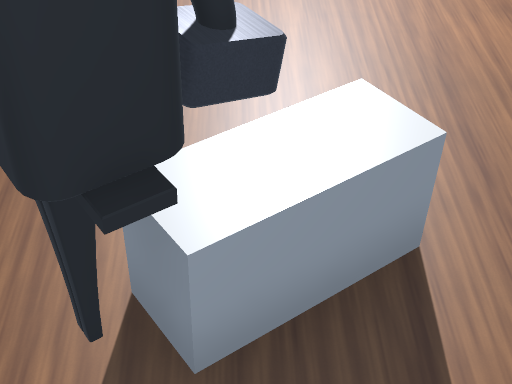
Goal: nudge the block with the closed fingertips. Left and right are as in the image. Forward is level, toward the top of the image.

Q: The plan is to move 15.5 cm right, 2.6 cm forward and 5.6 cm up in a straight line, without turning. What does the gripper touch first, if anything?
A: The block
